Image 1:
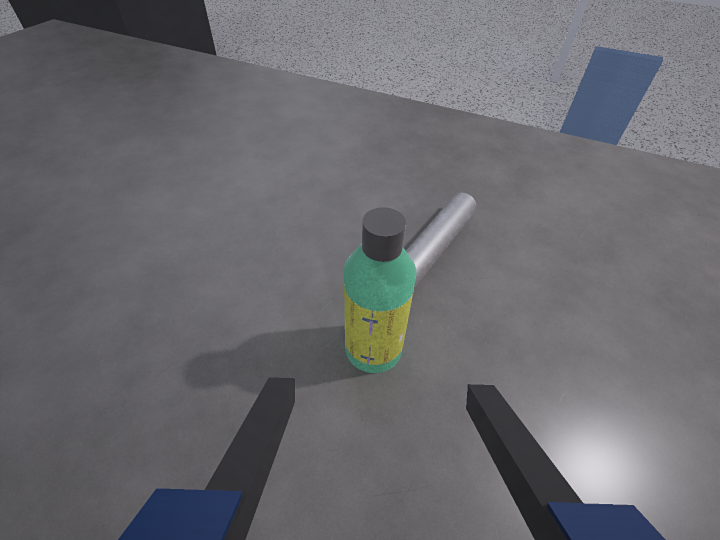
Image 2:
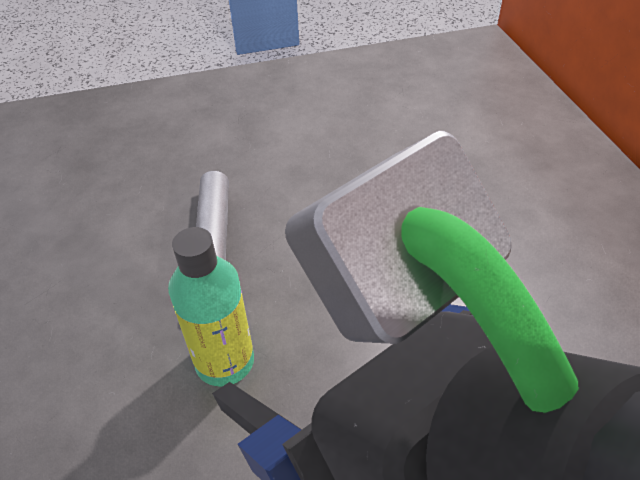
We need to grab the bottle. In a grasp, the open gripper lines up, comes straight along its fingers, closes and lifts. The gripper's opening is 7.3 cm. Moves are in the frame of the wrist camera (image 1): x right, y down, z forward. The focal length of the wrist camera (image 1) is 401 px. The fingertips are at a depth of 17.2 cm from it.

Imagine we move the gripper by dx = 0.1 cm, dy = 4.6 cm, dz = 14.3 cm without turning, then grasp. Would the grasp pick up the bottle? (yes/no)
no

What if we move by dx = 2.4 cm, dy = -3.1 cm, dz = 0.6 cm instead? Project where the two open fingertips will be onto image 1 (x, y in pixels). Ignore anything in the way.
(351, 315) and (516, 320)

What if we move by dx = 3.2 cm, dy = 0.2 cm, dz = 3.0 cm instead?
(368, 376) and (513, 381)
